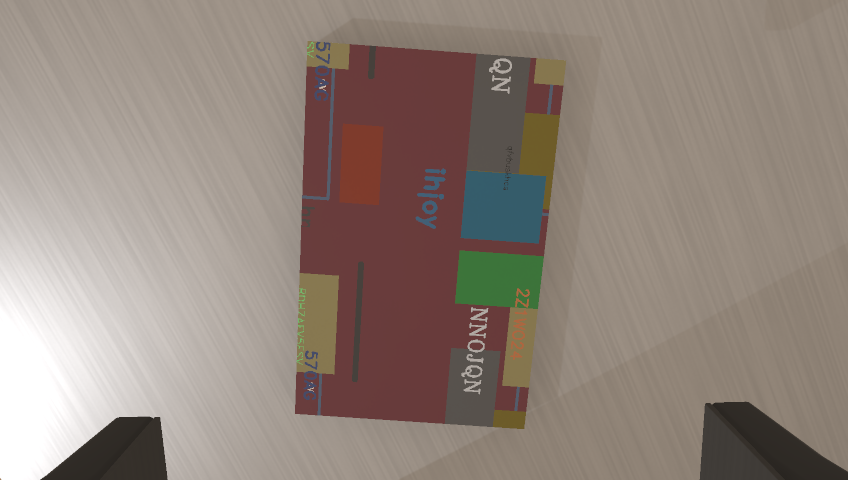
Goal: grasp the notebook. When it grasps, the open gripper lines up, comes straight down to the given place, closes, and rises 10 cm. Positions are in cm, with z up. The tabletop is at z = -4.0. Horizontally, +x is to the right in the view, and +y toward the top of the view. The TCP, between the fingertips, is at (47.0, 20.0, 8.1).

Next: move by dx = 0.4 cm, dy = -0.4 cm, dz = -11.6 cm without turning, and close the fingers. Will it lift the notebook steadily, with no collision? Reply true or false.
false
